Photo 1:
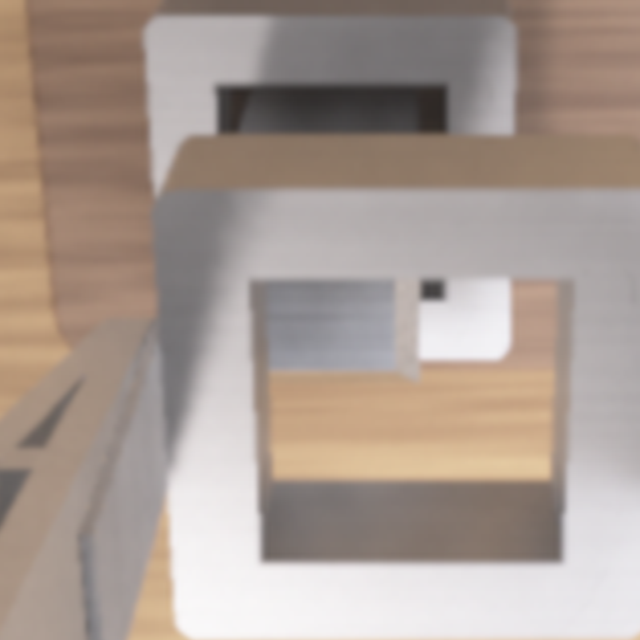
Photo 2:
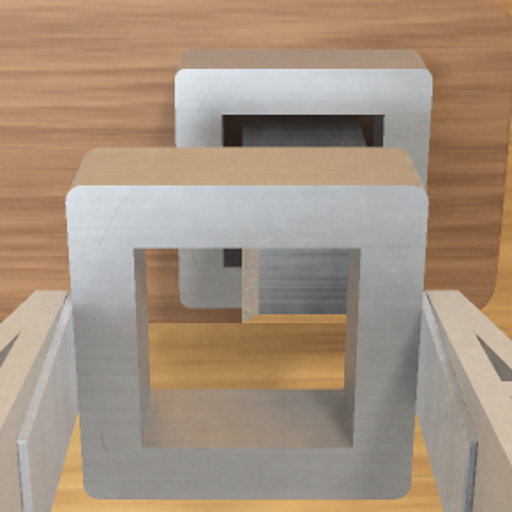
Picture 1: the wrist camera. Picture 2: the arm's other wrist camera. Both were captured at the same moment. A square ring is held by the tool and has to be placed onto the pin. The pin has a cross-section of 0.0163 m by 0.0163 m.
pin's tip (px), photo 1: (319, 301)
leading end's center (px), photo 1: (411, 351)
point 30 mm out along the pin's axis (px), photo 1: (298, 465)
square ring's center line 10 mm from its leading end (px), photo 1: (411, 406)
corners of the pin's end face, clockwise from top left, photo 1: (241, 230), (394, 230), (395, 370), (247, 370)
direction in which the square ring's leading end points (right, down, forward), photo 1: [0.00, -0.42, 0.91]
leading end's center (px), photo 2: (247, 300)
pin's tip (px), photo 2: (311, 265)
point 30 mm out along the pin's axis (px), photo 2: (325, 376)
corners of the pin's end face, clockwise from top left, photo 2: (259, 215), (365, 215), (361, 314), (258, 314)
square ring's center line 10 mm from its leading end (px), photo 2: (247, 336)
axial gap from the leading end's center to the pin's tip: 10.6 mm
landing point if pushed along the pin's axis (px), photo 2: (247, 265)
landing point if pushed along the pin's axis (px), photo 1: (411, 301)
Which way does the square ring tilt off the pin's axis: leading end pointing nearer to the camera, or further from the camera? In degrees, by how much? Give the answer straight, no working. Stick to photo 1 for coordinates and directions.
0.0°
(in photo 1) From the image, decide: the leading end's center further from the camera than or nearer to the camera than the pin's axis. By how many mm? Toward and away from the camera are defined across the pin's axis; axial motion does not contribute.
0.6 mm nearer
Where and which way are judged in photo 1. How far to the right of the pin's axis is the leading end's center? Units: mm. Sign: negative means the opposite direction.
7.5
